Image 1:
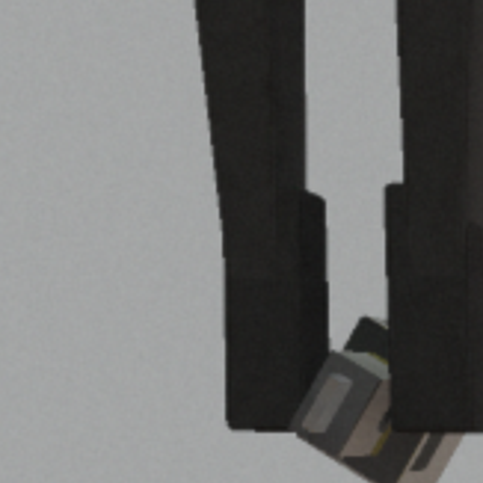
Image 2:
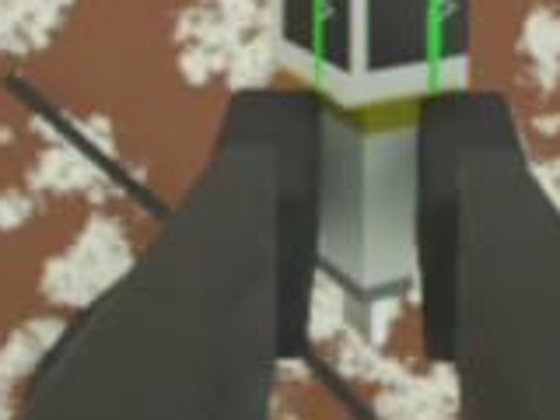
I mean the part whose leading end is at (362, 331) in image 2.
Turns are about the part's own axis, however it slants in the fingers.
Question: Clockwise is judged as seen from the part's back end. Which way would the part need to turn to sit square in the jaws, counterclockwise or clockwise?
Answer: Clockwise

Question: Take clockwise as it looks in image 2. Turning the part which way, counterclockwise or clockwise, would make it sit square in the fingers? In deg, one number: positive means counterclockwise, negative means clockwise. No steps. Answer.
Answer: -31.6

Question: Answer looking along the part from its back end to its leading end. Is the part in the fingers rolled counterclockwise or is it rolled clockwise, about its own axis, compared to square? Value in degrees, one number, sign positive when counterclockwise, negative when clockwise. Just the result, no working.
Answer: 31.6

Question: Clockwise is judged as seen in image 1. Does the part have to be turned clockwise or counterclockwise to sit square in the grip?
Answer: Counterclockwise
